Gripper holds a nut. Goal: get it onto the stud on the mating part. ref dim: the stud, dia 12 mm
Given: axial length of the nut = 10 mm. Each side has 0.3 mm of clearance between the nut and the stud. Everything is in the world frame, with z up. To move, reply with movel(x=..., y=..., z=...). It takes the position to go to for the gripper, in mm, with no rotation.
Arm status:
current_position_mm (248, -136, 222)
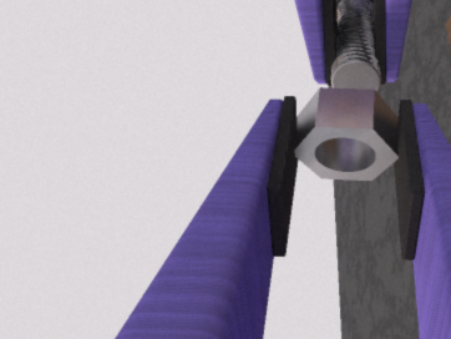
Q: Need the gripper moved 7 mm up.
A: movel(x=248, y=-136, z=229)
